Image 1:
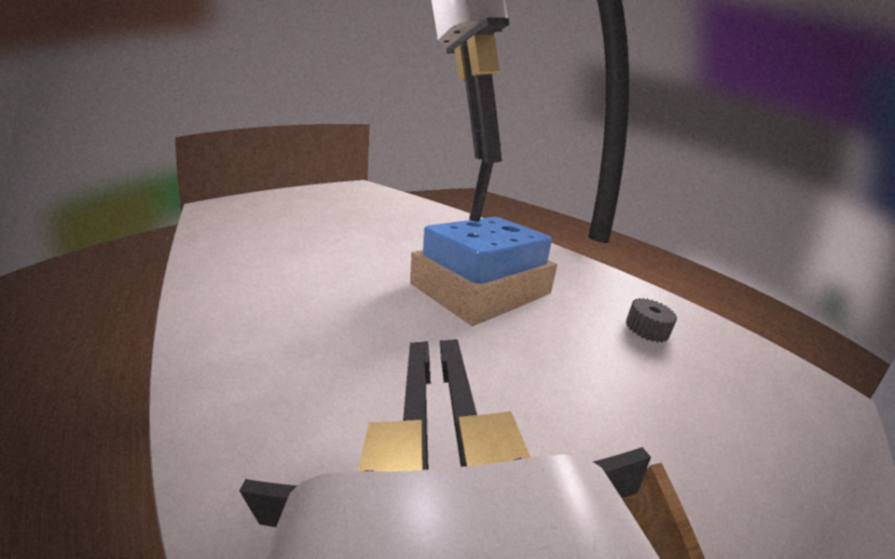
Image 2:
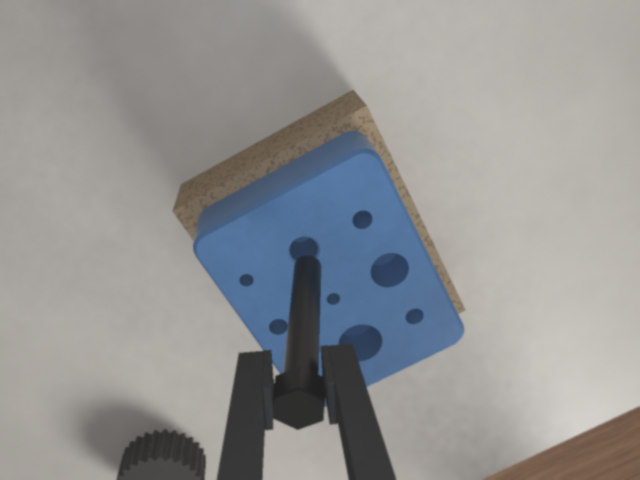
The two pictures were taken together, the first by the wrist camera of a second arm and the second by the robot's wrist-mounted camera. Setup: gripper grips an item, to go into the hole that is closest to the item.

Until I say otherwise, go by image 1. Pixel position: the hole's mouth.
(472, 235)
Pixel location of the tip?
(474, 219)
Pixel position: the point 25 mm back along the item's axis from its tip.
(480, 194)
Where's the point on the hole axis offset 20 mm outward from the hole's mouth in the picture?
(475, 214)
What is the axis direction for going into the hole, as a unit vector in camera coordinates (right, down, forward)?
[-0.08, 0.90, 0.42]
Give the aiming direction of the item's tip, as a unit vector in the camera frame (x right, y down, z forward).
[-0.18, 0.84, 0.51]
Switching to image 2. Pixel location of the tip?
(307, 267)
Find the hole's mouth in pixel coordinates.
(303, 250)
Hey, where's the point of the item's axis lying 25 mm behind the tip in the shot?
(305, 305)
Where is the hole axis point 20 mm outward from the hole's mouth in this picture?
(308, 273)
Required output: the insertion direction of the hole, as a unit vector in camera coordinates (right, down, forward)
[-0.11, -0.43, 0.90]
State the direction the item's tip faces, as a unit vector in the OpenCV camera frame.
[0.02, -0.49, 0.87]
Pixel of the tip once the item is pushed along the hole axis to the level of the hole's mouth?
(304, 250)
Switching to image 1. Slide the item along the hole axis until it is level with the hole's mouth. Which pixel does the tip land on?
(472, 235)
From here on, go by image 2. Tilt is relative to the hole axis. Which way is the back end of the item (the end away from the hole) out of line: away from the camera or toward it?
Away from the camera
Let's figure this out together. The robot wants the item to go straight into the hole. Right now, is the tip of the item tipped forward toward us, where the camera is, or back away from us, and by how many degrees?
Forward toward us, 3 degrees.
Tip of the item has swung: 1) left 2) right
2
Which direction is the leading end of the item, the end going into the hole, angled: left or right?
right
